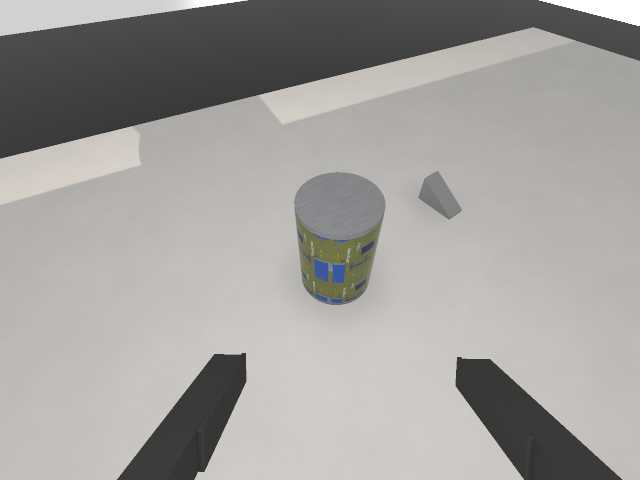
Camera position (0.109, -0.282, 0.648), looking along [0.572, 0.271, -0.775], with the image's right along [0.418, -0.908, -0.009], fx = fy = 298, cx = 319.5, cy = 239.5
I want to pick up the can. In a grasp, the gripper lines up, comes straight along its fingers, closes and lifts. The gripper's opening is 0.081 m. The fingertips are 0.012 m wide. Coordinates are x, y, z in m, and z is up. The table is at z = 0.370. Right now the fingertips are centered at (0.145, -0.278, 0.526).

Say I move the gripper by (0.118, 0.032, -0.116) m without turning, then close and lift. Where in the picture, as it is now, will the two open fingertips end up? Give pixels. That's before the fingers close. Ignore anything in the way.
(312, 271) and (398, 272)

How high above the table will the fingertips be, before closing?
0.040 m

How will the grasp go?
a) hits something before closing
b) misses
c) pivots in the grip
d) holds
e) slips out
a

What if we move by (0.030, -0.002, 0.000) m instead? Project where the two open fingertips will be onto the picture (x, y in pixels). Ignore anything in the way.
(287, 305) and (470, 308)

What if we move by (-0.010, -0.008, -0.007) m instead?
(252, 406) and (465, 411)
